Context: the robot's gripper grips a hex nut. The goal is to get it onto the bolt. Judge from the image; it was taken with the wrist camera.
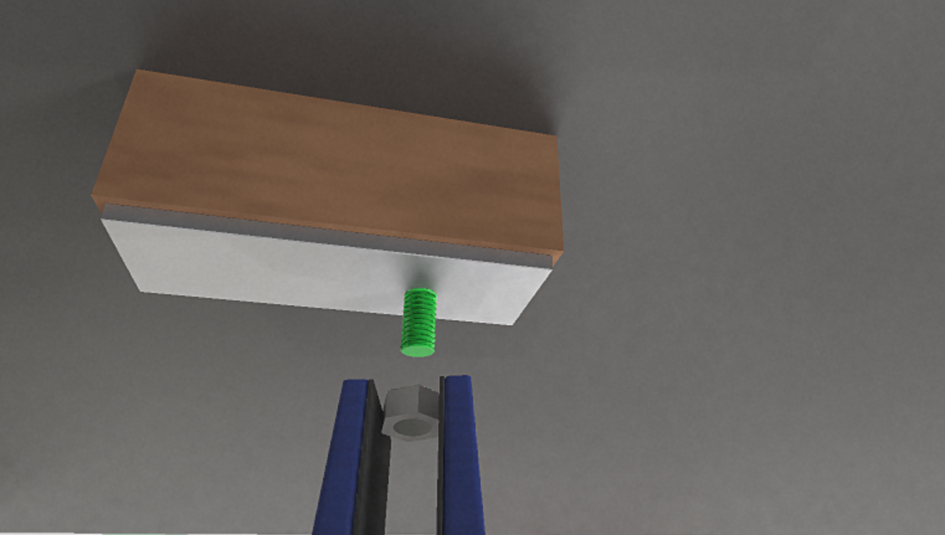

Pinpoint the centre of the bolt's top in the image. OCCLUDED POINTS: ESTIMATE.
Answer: [417, 351]
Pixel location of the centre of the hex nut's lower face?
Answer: [414, 399]
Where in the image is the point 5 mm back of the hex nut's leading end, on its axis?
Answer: [412, 427]
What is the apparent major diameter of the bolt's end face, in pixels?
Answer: 34 px
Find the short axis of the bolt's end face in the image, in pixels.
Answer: 11 px
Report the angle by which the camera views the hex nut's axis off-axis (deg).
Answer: 62.1 degrees
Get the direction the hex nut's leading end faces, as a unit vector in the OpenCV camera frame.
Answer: [-0.04, -0.75, 0.66]
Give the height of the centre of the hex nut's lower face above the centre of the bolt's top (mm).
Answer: 7.5 mm
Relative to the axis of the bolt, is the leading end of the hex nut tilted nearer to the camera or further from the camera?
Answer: Further
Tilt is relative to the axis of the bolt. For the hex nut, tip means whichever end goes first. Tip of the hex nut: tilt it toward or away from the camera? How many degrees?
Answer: Toward, 12.6°
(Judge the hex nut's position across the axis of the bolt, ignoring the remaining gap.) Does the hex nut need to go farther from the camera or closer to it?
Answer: Closer to the camera, by 2.8 mm.
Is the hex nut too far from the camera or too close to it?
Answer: Too far from the camera, by 2.8 mm.
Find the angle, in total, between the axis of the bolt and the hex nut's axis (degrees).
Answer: 12.6 degrees
